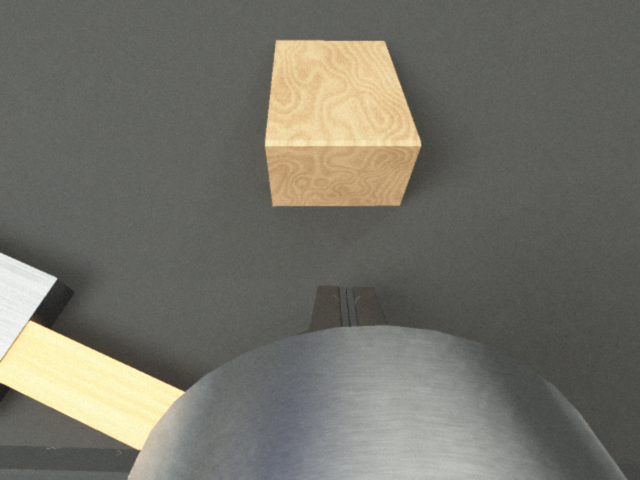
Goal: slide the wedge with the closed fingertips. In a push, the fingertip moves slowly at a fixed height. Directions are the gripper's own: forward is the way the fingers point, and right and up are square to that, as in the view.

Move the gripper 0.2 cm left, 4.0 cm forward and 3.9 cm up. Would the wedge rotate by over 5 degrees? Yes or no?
No

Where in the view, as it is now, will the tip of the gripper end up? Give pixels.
[338, 151]
